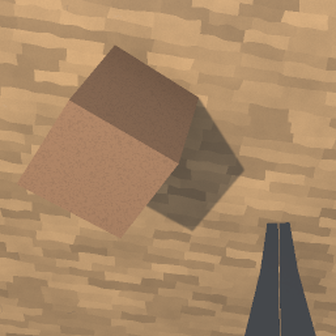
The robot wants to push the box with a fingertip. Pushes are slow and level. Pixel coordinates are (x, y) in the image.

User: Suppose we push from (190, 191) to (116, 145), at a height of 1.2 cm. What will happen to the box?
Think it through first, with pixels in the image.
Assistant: In the image, it goes mostly left.
The center of mass is at (117, 136). Projected to the push's height, it's at (129, 115).
The push's line passes below the center of mass.
Pushing left, below the center of mass, turns it clockwise.
Answer: It slides, and turns clockwise by about 40° (seen from above).
